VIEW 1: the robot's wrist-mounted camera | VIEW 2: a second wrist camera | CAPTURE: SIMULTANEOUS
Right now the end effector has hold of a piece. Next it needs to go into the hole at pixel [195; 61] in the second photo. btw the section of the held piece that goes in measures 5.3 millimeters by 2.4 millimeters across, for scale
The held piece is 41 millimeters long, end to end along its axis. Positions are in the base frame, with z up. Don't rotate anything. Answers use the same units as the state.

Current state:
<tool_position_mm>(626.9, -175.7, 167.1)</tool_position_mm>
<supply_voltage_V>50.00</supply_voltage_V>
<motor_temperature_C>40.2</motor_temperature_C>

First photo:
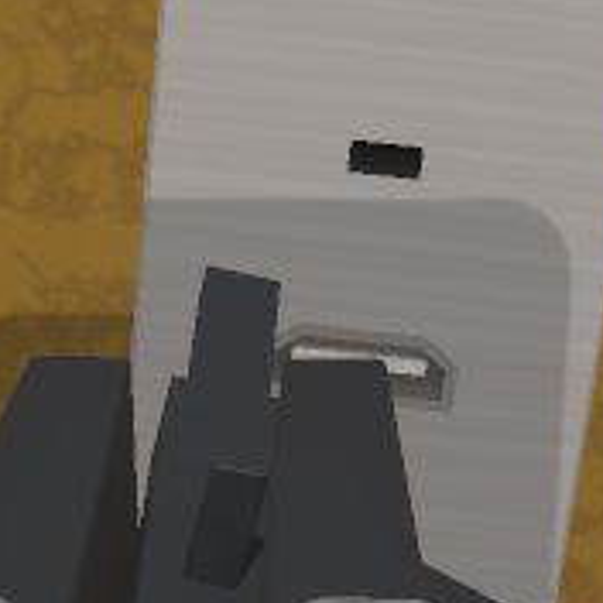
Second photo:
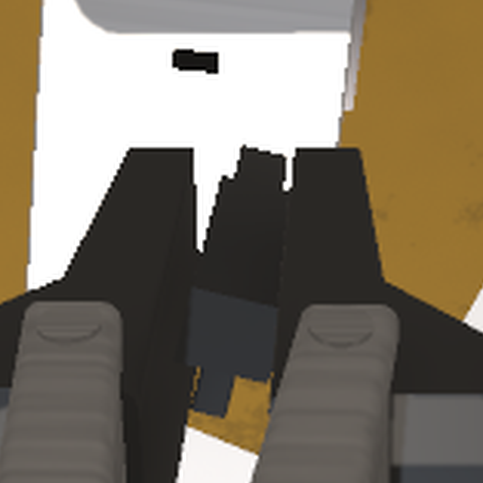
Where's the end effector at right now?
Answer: (626.9, -175.7, 167.1)

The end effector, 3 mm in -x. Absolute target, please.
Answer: (623.9, -175.7, 167.1)
